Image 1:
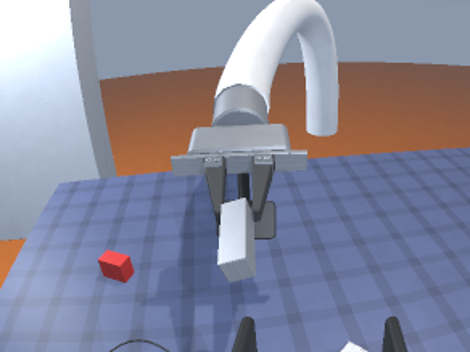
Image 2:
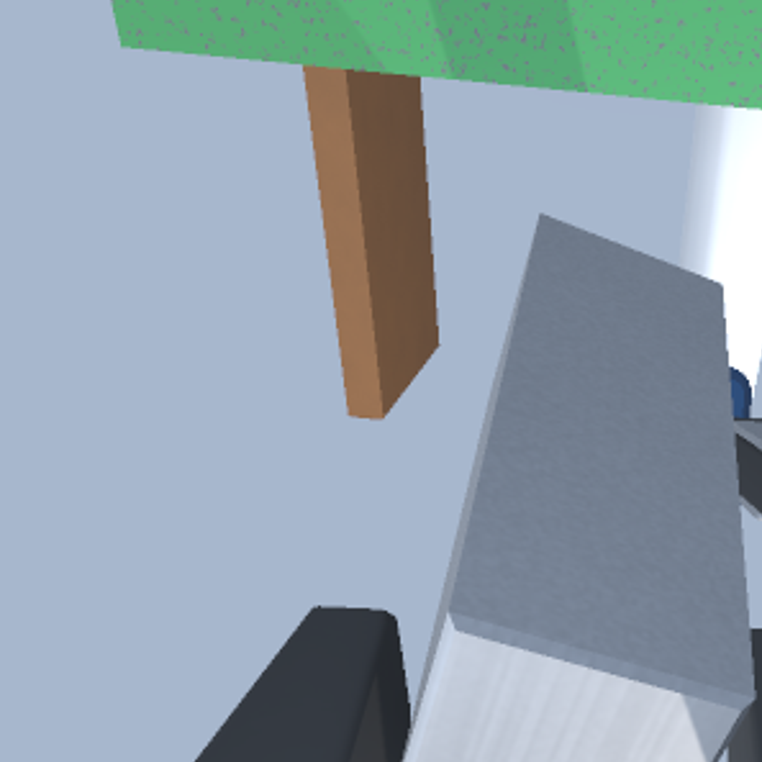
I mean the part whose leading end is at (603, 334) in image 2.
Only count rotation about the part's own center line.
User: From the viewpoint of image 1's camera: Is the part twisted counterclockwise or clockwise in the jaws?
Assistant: Counterclockwise

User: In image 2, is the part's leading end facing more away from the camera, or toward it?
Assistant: Away
